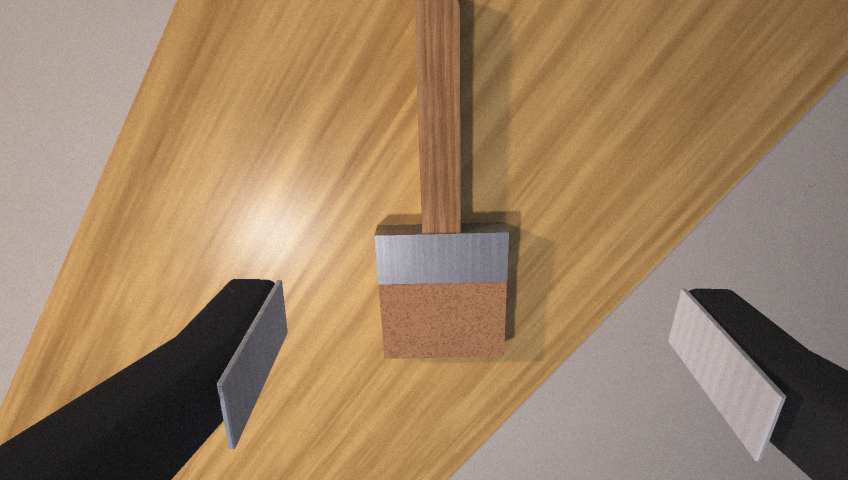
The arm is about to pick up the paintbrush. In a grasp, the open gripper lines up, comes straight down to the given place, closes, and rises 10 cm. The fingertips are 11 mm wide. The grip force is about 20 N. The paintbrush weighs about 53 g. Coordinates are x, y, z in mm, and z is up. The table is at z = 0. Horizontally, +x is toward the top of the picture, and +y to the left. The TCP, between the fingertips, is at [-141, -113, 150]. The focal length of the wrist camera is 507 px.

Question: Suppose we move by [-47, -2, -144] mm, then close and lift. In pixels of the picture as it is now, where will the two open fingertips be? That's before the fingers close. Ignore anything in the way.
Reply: [378, 233] and [528, 236]

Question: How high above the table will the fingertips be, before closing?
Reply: 6 mm

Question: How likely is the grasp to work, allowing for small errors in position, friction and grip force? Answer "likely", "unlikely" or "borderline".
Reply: borderline

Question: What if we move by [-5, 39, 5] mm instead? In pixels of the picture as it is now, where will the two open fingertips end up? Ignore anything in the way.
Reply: [64, 347] and [461, 355]

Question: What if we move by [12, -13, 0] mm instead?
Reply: [350, 250] and [760, 259]

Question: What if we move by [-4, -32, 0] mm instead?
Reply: [458, 328] and [842, 336]

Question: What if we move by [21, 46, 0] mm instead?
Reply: [3, 198] and [427, 206]

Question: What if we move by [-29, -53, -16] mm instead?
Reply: [539, 378] and [845, 385]

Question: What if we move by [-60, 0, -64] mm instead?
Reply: [352, 359] and [559, 364]

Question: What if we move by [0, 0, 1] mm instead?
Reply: [283, 309] and [676, 318]
